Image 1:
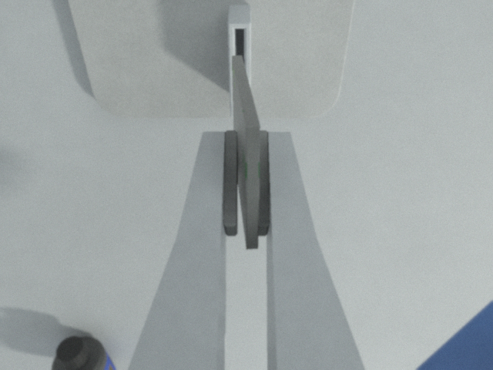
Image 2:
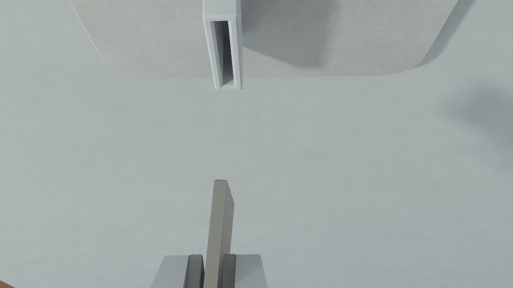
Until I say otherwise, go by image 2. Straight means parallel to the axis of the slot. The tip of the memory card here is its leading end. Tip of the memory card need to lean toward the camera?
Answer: No
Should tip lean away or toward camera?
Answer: away
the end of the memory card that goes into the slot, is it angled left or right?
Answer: right
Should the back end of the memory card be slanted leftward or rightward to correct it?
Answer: It should be slanted rightward.
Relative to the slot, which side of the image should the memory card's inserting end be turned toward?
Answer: Left
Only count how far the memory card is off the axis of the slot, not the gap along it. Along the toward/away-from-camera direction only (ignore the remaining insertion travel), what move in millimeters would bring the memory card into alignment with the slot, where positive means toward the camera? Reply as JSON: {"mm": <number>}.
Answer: {"mm": 4}
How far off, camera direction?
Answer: 4 mm too far from the camera.
